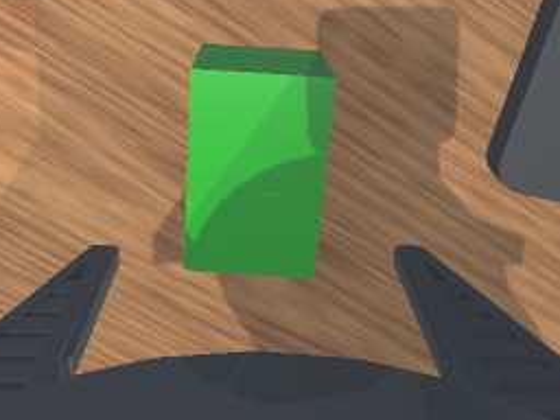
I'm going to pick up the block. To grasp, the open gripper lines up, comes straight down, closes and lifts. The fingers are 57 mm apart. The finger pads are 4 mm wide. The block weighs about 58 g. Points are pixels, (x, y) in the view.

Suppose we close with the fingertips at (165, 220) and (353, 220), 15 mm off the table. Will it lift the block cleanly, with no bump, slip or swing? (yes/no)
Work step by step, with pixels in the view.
Way in: clear.
The fingers overlap it by 16 mm from their tips.
Width at the pads: 35 mm
Once gripped, the pads press on it head-on.
Weight: about 58 g
Center of mass: (255, 155), 22 mm horizontally from the middle of where it's gripped
The pads can hold that.
Answer: yes
